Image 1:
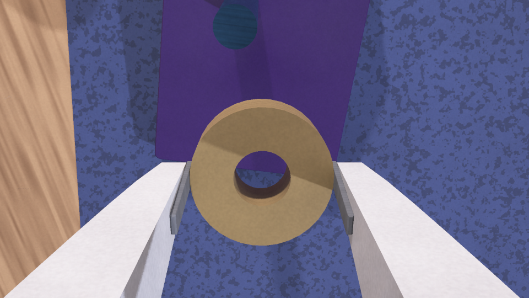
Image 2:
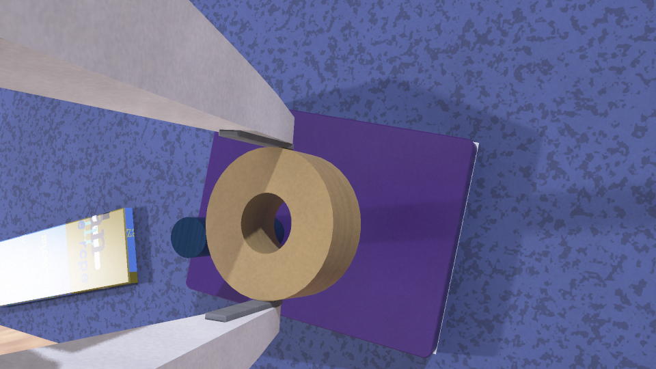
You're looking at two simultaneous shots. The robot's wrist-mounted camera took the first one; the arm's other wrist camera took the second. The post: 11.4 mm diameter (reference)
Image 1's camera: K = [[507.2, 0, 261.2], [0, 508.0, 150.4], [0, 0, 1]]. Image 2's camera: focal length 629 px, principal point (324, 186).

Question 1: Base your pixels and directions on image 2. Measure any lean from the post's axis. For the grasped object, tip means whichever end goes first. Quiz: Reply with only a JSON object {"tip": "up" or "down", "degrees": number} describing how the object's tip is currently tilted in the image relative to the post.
{"tip": "down", "degrees": 2.5}
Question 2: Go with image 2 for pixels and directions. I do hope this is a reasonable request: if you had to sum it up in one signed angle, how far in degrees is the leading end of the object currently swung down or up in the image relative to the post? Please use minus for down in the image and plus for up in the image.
-2.5°
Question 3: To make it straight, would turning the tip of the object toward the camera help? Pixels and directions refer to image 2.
No
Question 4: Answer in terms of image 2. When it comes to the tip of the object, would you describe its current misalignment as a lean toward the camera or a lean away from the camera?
Toward
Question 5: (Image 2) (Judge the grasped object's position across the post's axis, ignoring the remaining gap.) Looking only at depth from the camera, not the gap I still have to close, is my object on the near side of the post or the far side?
It's on the near side.
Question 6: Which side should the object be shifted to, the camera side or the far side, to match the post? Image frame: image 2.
The far side, 36 mm.
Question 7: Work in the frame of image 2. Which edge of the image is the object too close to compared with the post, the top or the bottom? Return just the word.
top
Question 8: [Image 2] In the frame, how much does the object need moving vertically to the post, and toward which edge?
2 mm, toward the bottom edge
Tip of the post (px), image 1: (235, 27)
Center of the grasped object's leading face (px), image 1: (260, 163)
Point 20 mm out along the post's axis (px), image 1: (230, 42)
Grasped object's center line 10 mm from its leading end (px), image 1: (261, 174)
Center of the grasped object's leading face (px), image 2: (297, 224)
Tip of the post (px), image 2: (188, 237)
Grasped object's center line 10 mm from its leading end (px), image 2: (274, 223)
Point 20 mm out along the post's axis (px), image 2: (143, 240)
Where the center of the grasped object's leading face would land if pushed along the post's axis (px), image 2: (307, 224)
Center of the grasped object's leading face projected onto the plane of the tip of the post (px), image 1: (260, 154)
